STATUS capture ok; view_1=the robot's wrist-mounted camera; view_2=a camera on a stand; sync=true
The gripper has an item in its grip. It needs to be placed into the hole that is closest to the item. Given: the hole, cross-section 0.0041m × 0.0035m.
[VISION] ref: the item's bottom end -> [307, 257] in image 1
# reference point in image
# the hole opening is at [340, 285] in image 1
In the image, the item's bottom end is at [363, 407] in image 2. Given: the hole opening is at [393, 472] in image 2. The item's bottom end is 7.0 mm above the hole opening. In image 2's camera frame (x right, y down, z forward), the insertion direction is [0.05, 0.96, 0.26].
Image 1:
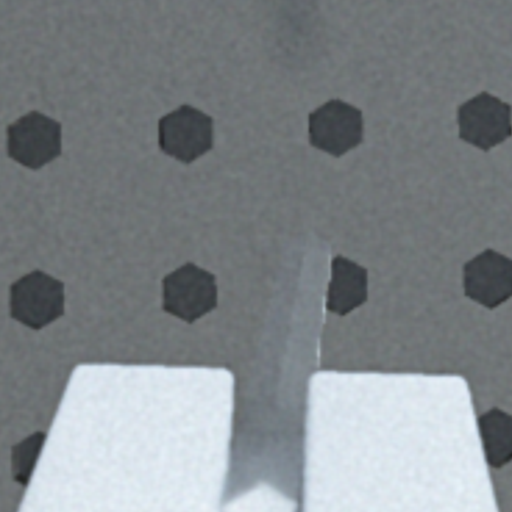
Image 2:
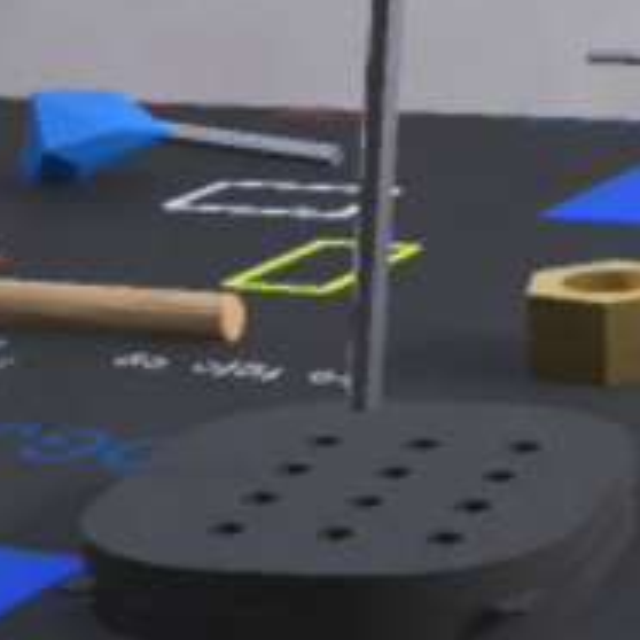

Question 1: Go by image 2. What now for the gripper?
Tilt the item's back end 6° left, pivoting on its tip. Roll it 5° counterclockwise, as seen from its back end. Shift the item 3 mm right and 1 mm farther from the camera. Then guide it straight in.
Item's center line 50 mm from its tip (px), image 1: [278, 409]
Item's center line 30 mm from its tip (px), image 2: [380, 101]
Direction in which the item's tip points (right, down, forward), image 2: [-0.06, 0.95, 0.29]
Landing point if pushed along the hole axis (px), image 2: [367, 477]
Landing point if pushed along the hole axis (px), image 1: [310, 254]
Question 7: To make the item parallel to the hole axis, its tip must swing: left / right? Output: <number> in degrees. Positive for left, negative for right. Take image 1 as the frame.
0
